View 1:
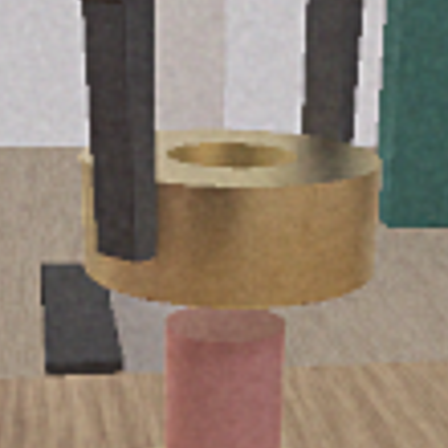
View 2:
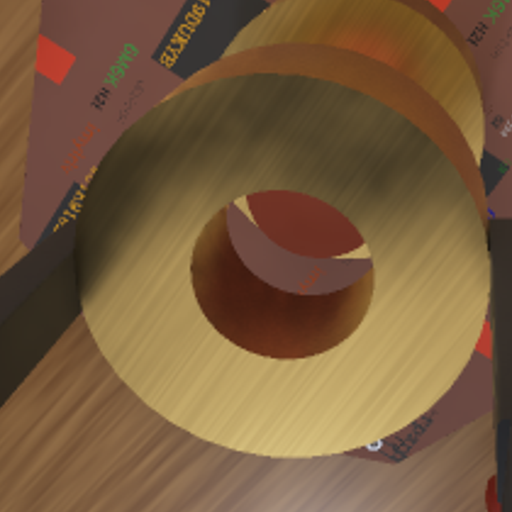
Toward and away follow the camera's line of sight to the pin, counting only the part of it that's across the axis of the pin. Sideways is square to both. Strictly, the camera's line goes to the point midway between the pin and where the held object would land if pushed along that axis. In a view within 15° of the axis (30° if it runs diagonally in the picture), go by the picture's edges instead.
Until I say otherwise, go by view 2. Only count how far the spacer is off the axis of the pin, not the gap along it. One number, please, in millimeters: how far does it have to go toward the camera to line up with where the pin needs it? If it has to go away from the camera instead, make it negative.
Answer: +0.9 mm
